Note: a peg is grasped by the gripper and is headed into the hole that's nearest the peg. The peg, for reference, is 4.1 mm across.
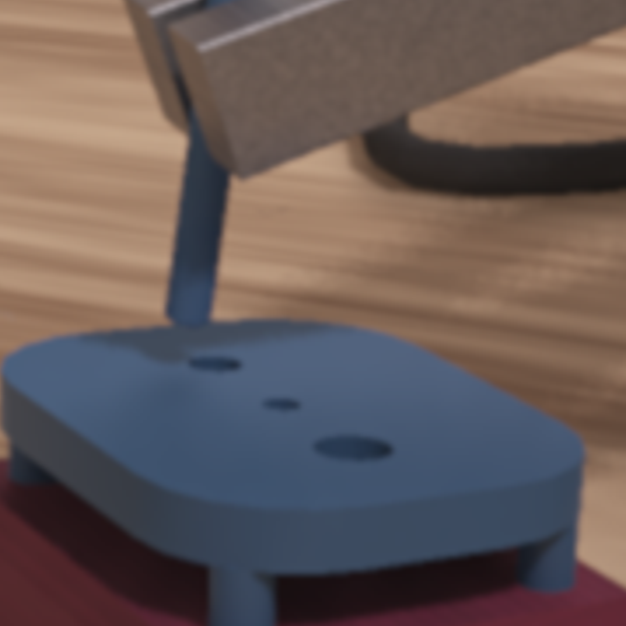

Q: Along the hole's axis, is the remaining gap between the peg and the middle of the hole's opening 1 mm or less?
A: No
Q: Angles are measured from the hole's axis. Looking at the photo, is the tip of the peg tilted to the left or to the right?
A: To the left.
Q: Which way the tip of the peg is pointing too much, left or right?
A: It points too much to the left.
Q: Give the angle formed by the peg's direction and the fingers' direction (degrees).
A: 64°
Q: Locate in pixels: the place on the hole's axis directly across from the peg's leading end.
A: (216, 317)
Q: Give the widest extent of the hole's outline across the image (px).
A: 54 px
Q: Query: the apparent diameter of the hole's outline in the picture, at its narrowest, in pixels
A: 15 px
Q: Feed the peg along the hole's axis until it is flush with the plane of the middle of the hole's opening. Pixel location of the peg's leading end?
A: (186, 367)
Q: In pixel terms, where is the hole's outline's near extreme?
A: (215, 371)
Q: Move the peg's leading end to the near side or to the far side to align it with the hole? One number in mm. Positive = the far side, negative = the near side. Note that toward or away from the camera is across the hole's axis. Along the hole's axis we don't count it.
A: 1.3
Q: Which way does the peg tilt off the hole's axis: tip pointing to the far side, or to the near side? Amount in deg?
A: Far side, 2°
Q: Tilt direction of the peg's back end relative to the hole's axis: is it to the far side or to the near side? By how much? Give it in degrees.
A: Near side, 2°
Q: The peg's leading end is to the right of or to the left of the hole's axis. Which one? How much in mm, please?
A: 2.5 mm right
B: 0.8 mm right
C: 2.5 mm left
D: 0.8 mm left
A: C
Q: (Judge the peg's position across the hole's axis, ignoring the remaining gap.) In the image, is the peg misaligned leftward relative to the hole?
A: Yes
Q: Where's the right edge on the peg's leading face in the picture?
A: (210, 323)
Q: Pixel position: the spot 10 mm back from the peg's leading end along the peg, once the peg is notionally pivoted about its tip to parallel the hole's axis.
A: (190, 208)
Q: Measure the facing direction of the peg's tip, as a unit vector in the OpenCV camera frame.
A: [-0.21, 0.92, 0.33]
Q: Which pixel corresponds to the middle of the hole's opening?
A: (215, 364)
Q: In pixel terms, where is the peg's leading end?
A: (187, 319)
